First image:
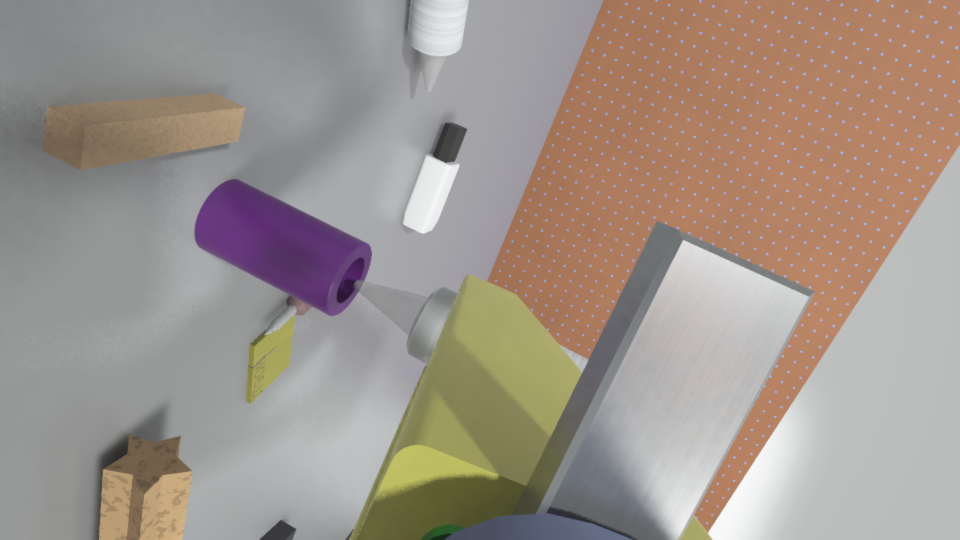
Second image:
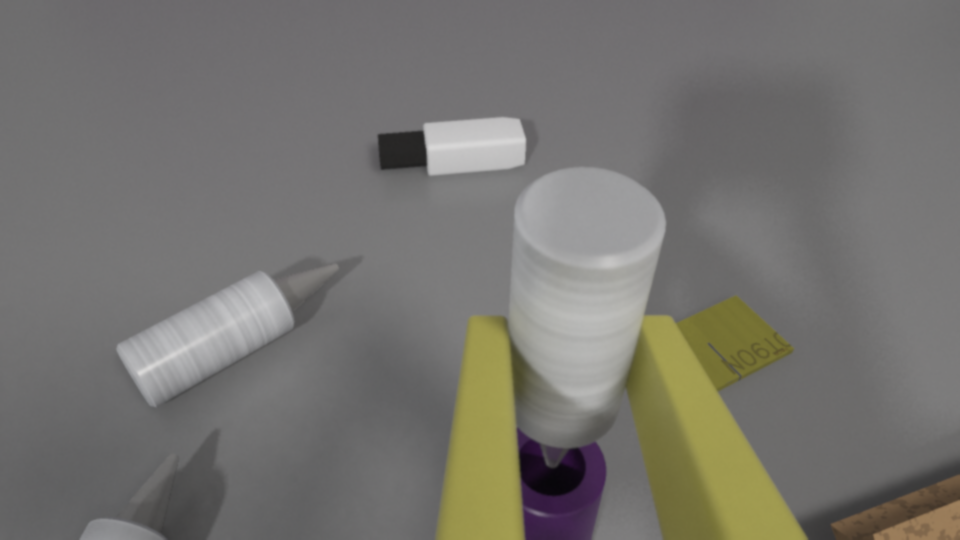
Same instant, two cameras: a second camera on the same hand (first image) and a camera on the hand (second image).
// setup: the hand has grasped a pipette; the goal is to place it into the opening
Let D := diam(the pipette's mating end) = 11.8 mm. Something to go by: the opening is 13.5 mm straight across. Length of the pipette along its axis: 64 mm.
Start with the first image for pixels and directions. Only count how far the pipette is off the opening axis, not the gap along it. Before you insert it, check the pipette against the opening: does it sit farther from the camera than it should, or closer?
Closer
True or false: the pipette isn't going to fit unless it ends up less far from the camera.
False
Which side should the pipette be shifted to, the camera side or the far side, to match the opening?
The far side, 0.6 mm.
